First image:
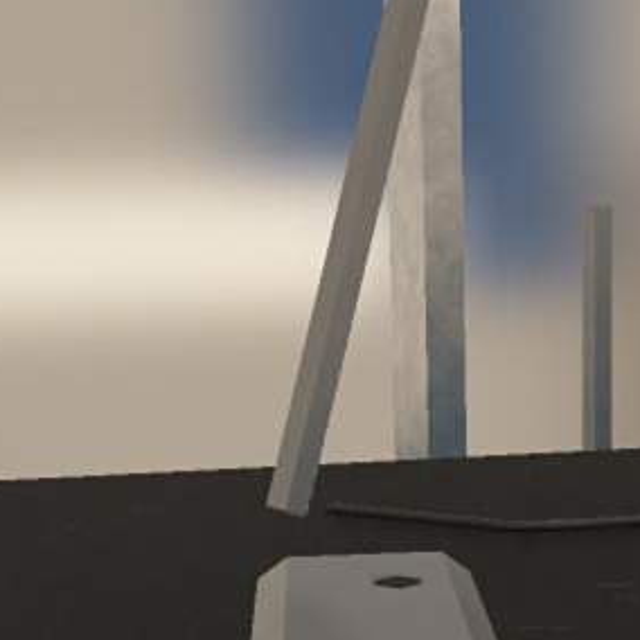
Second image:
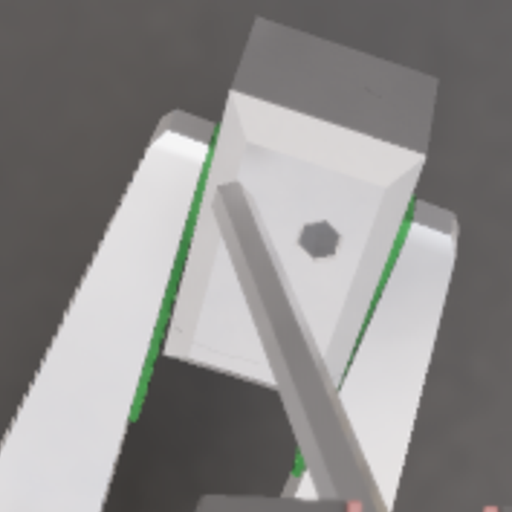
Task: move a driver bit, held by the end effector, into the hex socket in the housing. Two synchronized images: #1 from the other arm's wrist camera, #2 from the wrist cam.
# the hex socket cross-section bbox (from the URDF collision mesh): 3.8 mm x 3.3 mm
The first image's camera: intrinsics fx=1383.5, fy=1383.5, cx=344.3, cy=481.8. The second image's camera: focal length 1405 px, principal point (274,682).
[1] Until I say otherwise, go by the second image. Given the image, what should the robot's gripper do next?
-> Swing the driver bit's rear end 15.8° left and 13.4° to the far side, pivoting on its tip. Roll it 3.7° counterclockwise, as seen from its rear end. Move the driver bit 7.9 mm right and 4.0 mm to the far side. Then push it straight in.
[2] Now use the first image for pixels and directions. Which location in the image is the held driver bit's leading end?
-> (286,512)
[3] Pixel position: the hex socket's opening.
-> (398,579)
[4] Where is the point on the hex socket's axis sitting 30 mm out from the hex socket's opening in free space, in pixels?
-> (388,154)
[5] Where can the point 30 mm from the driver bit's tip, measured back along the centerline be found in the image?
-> (379,121)
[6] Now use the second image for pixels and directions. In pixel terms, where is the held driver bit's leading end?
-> (231,199)
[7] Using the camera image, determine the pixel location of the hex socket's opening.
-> (318,242)
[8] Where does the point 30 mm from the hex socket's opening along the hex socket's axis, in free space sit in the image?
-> (265,470)
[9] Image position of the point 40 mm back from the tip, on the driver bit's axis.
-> (333,454)
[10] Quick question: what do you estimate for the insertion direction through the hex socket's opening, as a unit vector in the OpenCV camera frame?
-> [0.15, -0.75, 0.65]
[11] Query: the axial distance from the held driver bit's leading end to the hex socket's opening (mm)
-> 4.3 mm
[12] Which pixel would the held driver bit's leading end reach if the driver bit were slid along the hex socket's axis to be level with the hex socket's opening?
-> (240,172)
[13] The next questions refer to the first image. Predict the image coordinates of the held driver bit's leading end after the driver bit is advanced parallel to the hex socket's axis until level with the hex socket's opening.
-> (288,568)
